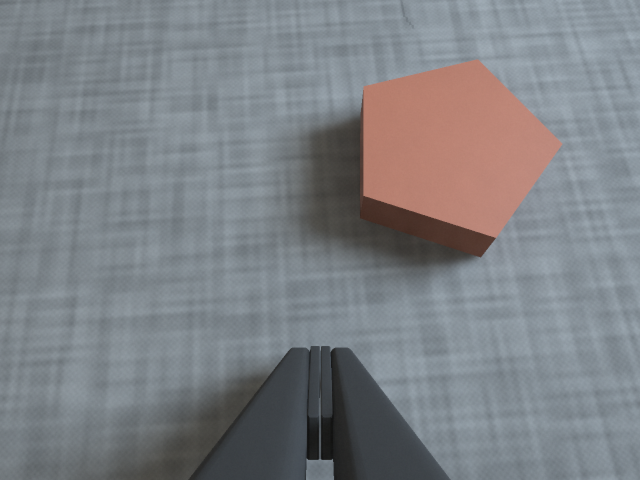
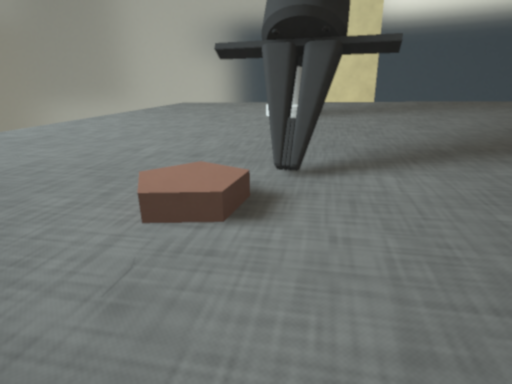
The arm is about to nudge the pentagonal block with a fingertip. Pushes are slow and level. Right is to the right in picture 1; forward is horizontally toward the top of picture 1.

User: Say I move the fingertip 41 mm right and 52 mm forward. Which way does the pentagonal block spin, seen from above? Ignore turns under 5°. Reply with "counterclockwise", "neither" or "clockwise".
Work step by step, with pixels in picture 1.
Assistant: The push goes from (320, 363) to (459, 183).
In picture 1, it goes mostly up.
The center of mass is at (446, 154). Projected to the push's height, it's at (444, 159).
The push's line passes right of the center of mass.
Pushing up, right of the center of mass, turns it counterclockwise.
Answer: counterclockwise

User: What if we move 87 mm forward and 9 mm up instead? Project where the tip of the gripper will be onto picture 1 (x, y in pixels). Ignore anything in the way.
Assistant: (320, 64)
